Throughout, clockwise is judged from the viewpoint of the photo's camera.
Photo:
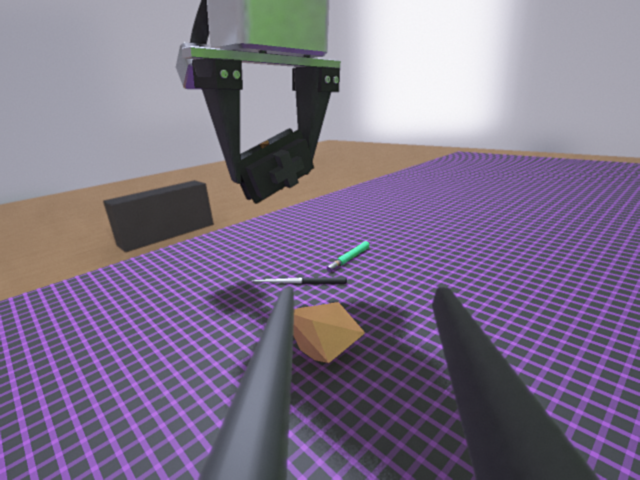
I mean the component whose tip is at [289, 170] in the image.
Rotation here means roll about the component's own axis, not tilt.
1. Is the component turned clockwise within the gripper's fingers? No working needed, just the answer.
No

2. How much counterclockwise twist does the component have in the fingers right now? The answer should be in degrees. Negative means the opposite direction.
21
